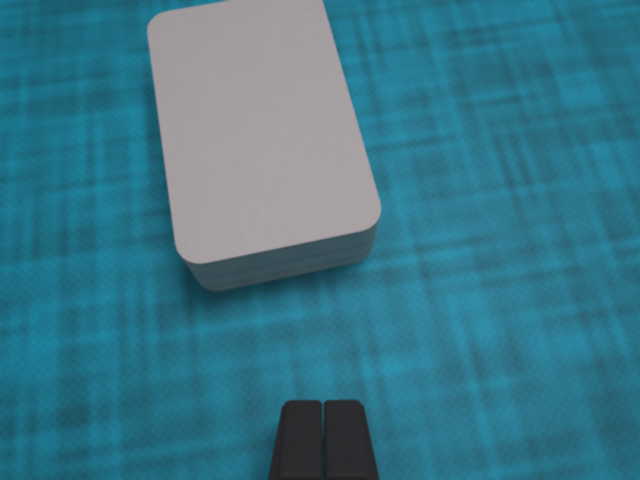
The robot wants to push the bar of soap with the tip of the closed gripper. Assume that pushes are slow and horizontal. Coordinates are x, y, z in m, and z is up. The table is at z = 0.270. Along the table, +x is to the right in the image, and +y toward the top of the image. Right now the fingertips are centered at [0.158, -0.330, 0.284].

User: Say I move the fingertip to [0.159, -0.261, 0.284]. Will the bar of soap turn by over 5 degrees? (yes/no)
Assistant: yes
